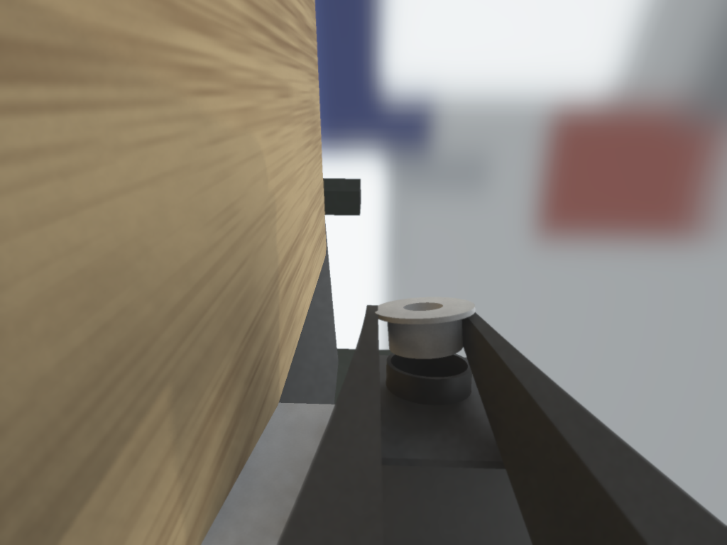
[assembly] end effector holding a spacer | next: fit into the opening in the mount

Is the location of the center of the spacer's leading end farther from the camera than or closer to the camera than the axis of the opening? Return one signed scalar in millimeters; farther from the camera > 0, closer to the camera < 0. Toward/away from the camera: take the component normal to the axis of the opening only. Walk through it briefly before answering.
Leading end at (425, 346), opening at (428, 361)
Gap along the axis ≈ 5.1 mm
Pushed straight in, it lands at (425, 358)
Its miss has a component of 3.4 px farther from the camera
Scale that way ≈ 0.88 px/mm
Offset = 3.4 / 0.88 = 3.9 mm
Answer: 3.9
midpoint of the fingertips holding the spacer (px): (416, 313)
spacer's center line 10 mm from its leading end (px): (424, 321)
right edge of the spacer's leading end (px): (463, 345)
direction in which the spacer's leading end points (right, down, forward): [0.08, 0.99, 0.11]
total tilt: 5°
